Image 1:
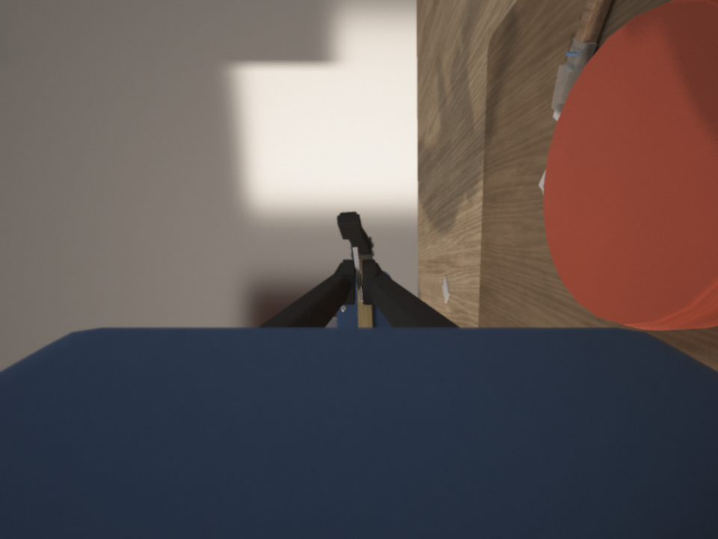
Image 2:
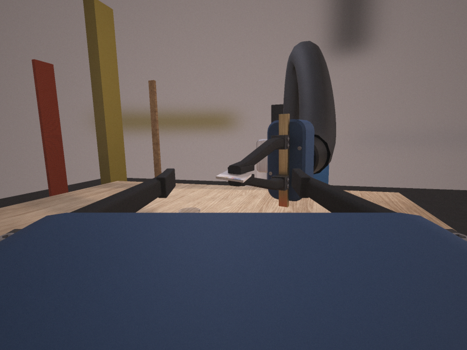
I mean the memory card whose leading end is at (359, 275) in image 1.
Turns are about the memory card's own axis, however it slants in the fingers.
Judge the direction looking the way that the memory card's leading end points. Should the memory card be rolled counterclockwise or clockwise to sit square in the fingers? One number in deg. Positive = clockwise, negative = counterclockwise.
7
